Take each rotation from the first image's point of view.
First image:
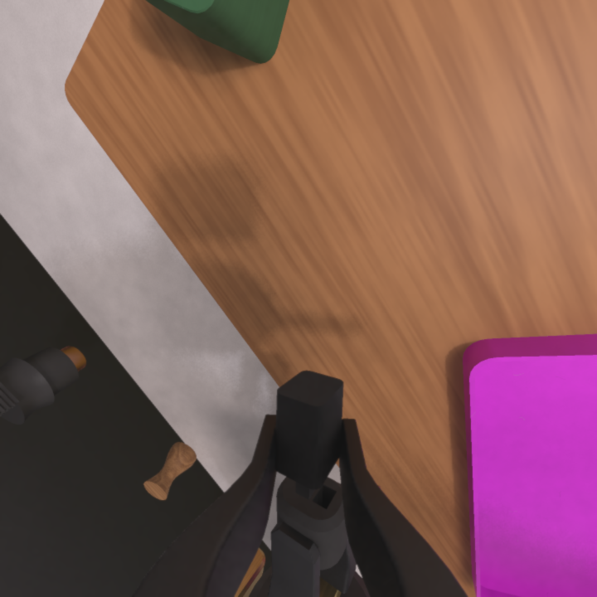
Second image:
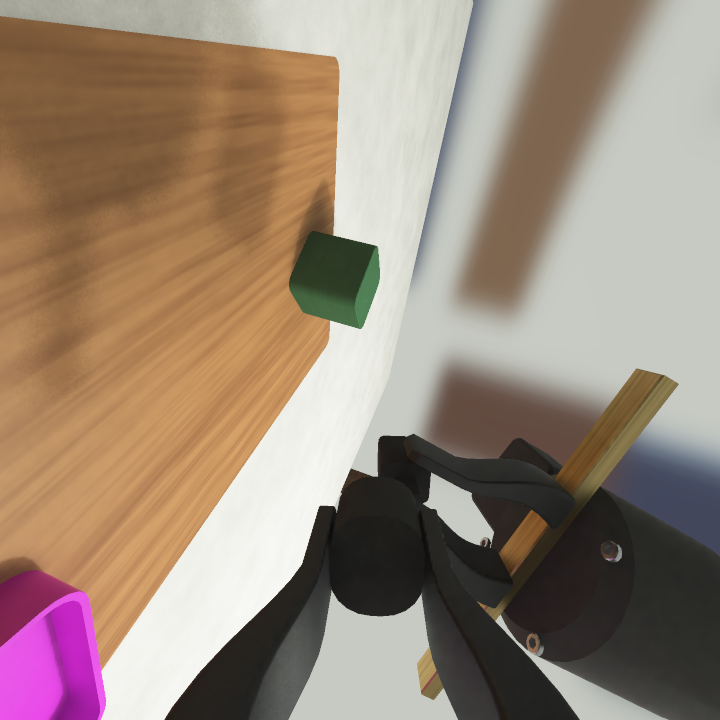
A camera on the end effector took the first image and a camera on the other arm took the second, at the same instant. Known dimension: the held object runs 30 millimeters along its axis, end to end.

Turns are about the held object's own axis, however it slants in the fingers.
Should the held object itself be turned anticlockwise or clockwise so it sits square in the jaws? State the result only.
Anticlockwise
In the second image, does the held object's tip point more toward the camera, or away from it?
Toward
